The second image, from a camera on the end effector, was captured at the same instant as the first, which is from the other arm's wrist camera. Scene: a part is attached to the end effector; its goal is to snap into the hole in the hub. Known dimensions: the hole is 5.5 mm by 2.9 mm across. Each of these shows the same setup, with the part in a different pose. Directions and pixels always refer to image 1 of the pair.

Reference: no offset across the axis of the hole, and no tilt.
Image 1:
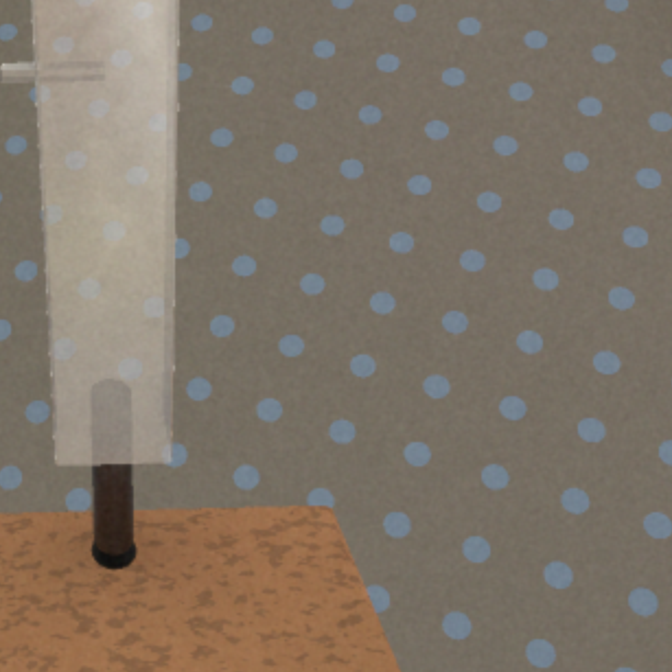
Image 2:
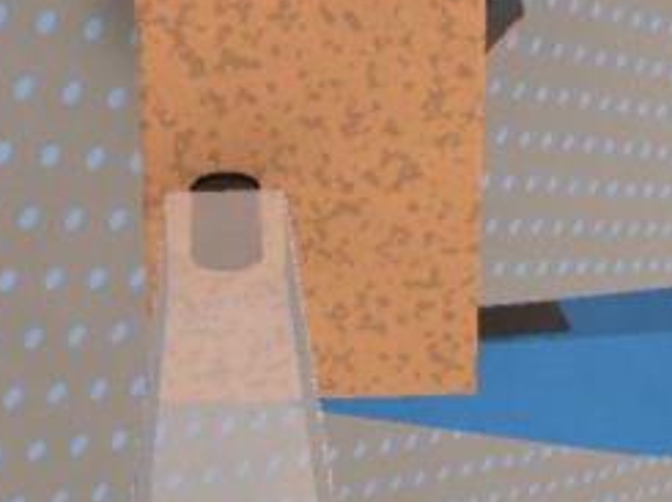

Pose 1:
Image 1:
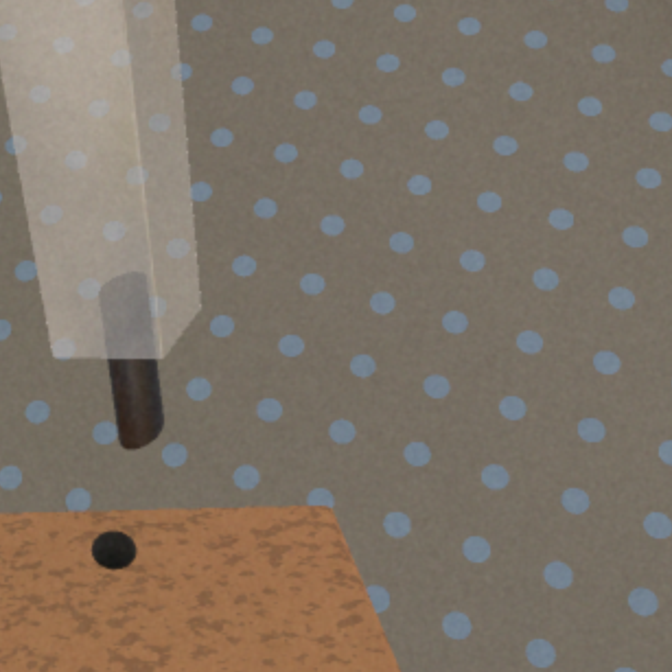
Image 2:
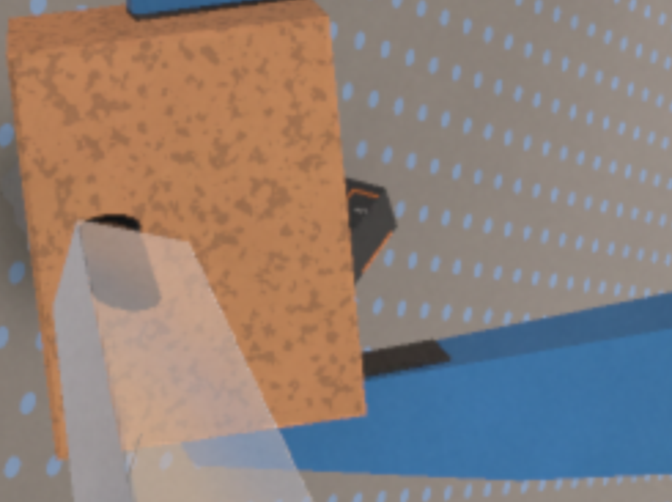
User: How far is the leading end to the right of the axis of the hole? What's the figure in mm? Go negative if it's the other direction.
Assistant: 1.9

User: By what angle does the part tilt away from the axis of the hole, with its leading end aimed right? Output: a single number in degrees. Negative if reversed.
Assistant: 6

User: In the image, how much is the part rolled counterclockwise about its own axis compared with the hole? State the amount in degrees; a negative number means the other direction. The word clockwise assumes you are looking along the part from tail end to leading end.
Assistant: -21

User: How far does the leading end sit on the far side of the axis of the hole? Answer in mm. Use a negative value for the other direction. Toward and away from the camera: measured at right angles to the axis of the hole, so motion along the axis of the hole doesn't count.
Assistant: 0.0

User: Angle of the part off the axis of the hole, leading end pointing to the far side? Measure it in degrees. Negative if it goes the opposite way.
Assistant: 3

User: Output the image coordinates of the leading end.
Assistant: (142, 432)

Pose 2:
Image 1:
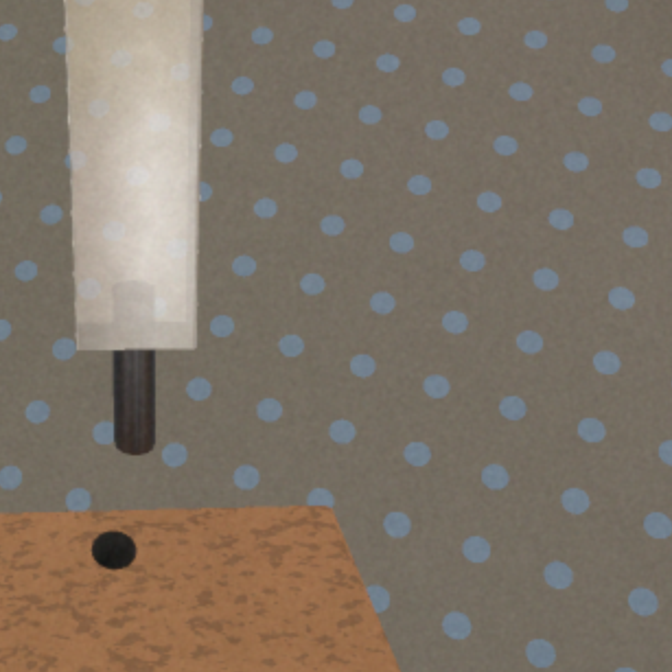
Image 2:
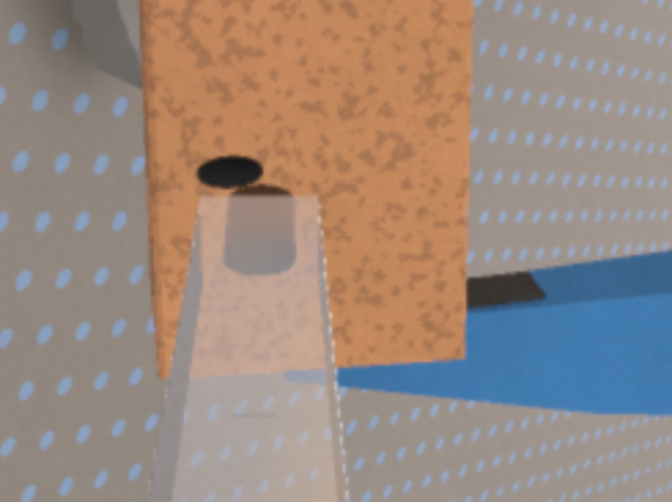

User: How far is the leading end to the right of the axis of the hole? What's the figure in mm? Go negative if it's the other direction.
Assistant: 1.4

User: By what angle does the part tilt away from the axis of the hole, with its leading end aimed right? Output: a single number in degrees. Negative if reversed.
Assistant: 0

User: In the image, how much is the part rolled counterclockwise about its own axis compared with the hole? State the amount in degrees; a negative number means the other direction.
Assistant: 0

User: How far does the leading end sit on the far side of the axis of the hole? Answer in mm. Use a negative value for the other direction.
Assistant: -1.7

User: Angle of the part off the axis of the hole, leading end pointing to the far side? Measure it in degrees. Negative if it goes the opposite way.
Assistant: -7

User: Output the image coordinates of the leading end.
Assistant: (134, 444)

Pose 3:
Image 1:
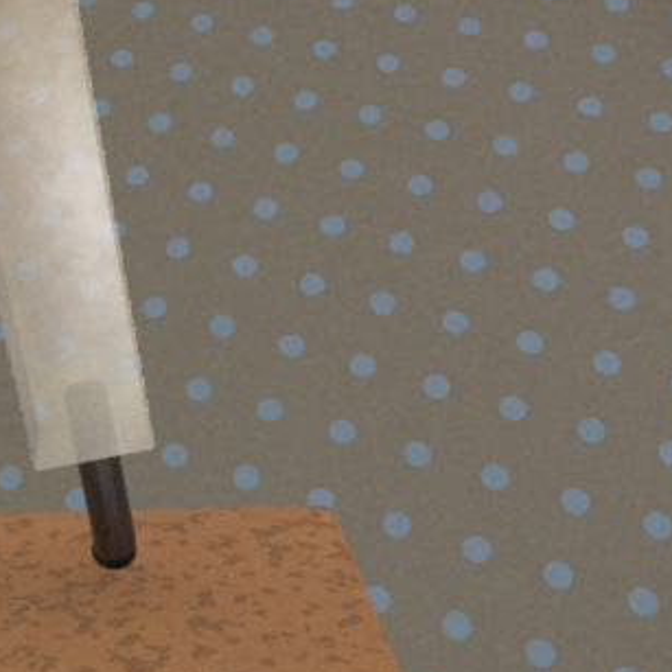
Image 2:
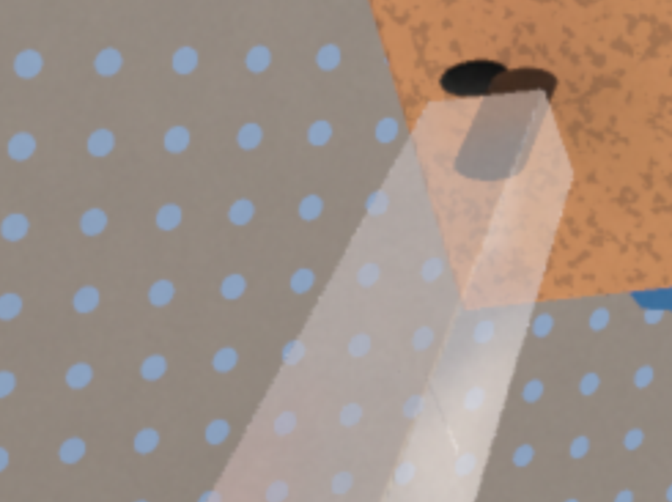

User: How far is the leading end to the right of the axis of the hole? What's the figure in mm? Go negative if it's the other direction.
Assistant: 0.1

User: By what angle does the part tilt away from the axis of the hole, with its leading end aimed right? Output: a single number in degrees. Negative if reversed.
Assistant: 10

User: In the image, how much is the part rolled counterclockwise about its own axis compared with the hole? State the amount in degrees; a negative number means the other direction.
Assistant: 0

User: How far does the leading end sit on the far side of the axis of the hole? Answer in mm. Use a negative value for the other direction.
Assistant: -4.3

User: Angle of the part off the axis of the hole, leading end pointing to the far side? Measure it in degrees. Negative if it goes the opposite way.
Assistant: -5

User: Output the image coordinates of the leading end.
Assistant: (116, 545)

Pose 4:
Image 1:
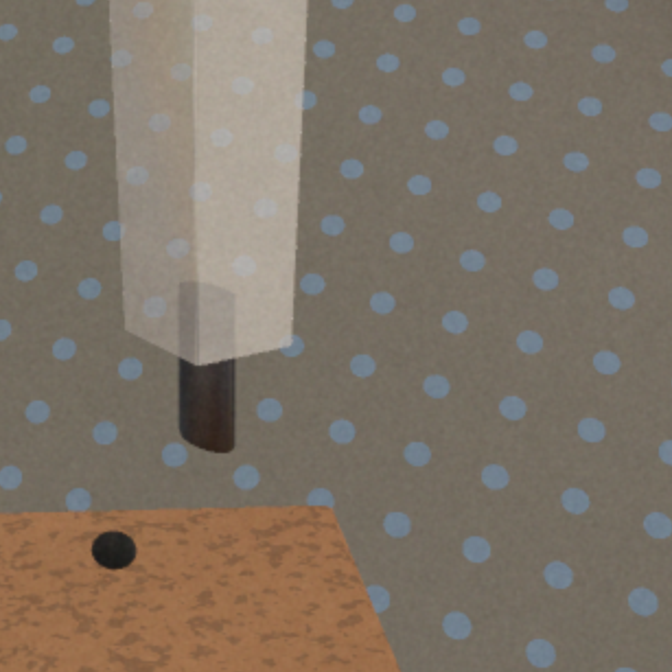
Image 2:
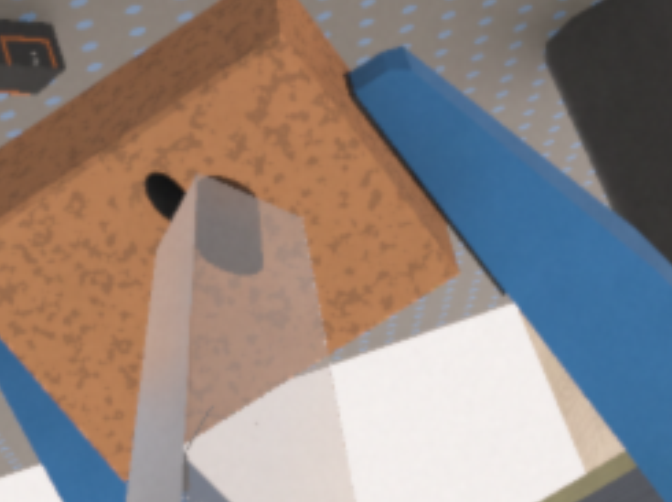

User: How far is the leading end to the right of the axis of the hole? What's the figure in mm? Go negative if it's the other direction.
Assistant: 6.0

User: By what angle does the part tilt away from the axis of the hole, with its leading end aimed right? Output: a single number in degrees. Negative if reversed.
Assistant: 0

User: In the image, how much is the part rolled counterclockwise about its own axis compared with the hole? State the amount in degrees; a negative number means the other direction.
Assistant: 29

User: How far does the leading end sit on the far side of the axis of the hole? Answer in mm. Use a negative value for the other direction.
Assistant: 0.9

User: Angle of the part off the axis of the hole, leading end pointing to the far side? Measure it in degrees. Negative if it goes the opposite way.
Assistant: 0

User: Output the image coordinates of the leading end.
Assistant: (206, 439)
